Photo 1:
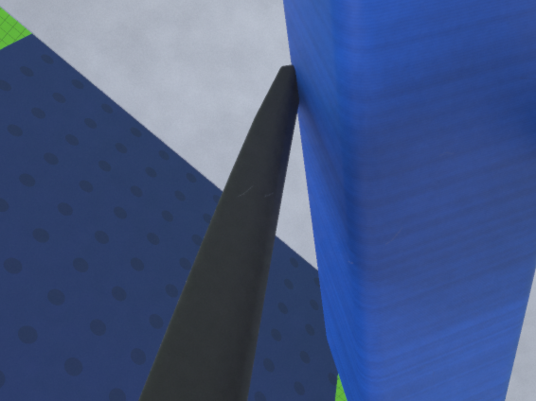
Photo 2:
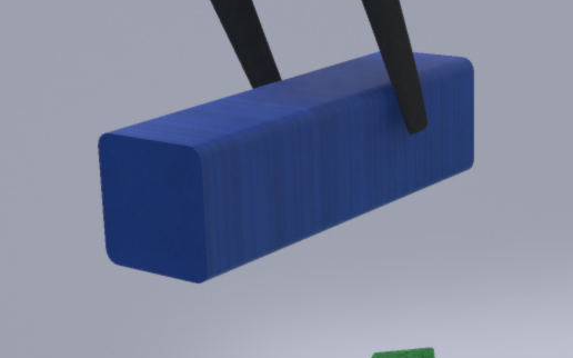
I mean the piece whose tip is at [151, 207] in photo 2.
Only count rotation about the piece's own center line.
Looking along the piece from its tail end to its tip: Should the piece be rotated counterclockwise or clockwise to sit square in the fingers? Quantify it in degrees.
22 degrees clockwise
